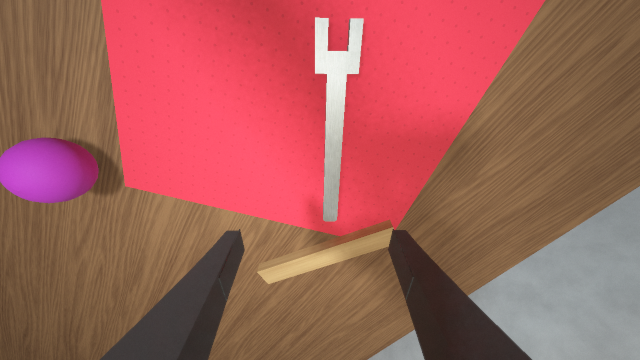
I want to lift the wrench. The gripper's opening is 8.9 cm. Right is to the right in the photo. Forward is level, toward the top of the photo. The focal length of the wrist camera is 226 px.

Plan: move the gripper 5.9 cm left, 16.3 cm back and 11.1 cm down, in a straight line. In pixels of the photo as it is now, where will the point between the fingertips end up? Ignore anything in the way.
(275, 266)

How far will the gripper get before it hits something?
About 19.4 cm

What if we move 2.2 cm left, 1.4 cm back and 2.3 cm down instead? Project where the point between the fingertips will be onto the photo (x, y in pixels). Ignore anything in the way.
(285, 231)

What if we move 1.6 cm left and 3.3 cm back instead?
(293, 275)

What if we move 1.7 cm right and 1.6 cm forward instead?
(346, 218)

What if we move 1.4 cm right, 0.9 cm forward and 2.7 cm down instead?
(337, 201)

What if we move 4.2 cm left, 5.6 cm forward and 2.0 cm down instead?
(239, 139)

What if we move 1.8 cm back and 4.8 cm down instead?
(316, 213)

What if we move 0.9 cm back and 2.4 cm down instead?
(316, 224)

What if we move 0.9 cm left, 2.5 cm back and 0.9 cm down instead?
(304, 256)
